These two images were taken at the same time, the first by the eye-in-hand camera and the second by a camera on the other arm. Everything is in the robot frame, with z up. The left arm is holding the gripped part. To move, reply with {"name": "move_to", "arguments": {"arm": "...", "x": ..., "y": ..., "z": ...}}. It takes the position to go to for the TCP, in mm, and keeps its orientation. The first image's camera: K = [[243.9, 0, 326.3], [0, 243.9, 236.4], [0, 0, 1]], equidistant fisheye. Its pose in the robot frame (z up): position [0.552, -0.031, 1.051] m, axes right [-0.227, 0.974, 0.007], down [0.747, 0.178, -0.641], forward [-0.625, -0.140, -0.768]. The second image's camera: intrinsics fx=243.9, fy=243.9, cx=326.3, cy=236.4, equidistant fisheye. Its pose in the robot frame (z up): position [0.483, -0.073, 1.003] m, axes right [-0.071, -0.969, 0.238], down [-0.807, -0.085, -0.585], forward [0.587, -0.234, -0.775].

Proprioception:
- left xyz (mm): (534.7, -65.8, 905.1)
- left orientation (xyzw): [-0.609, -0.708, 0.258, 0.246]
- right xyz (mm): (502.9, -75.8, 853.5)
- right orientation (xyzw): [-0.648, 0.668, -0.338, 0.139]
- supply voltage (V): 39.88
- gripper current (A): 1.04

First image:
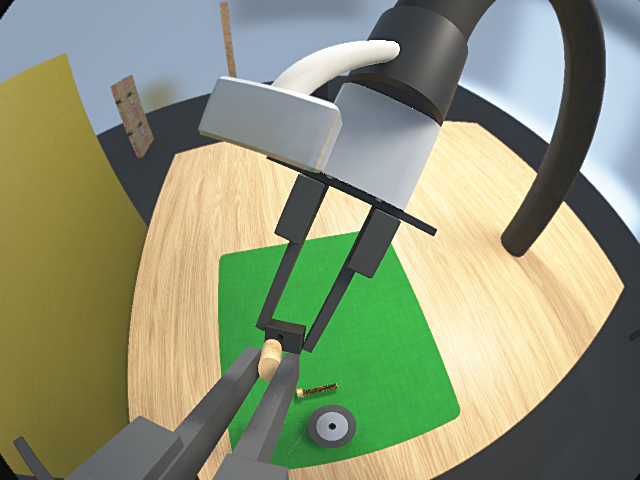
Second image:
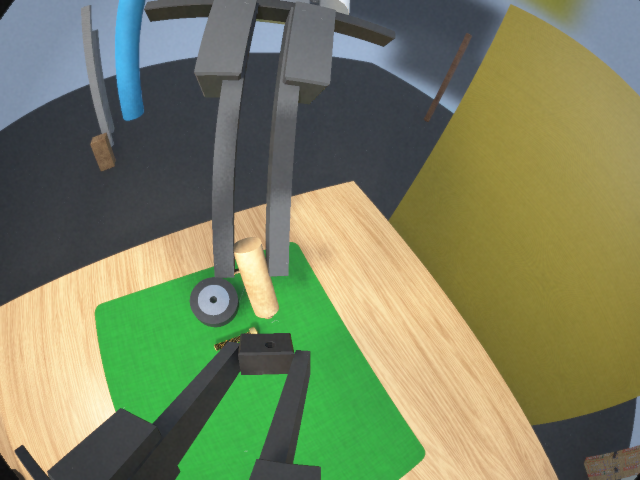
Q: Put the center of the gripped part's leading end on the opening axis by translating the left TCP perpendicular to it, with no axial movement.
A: {"name": "move_to", "arguments": {"arm": "left", "x": 536.0, "y": -65.7, "z": 903.9}}
